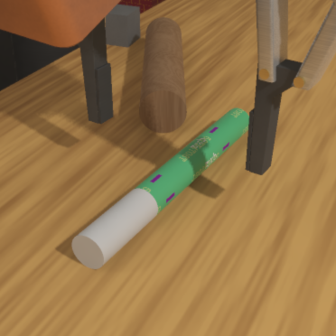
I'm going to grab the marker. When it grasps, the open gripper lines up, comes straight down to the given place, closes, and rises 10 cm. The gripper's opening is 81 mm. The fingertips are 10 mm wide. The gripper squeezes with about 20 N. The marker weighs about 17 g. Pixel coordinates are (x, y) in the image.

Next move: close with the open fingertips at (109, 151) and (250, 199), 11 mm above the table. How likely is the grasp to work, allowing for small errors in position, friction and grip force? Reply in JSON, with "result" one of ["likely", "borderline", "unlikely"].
{"result": "borderline"}
